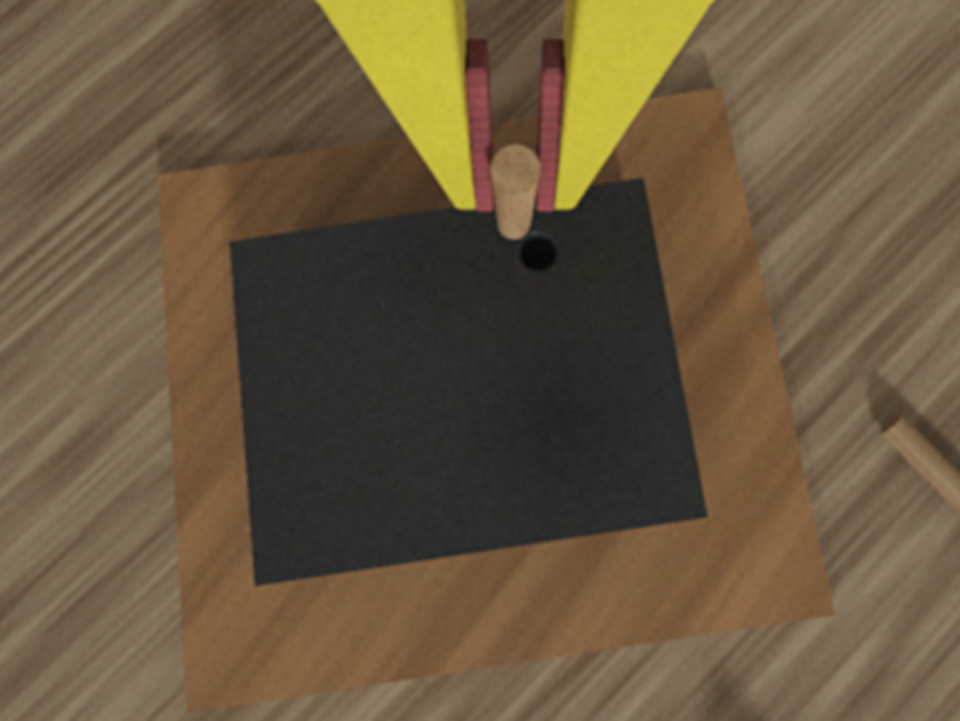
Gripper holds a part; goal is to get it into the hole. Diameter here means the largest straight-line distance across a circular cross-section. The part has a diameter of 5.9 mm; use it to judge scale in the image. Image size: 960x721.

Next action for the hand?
Tilt the part's top 3 deg to the left and 6 deg toward the top of the picture, pivoting on its tip. Shift the part 4 mm to the right and 4 mm toward the bottom of the picture. Then push it straight in.
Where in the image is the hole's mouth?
(538, 251)
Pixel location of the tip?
(513, 222)
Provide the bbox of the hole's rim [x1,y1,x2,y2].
[520, 233, 556, 269]
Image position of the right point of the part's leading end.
(530, 222)
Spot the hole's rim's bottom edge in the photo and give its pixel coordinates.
(538, 269)
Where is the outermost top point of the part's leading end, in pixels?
(513, 206)
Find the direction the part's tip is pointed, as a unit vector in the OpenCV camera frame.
[0.00, 0.14, 0.99]
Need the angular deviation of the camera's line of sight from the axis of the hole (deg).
10
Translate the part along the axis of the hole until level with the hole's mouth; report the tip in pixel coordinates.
(515, 230)
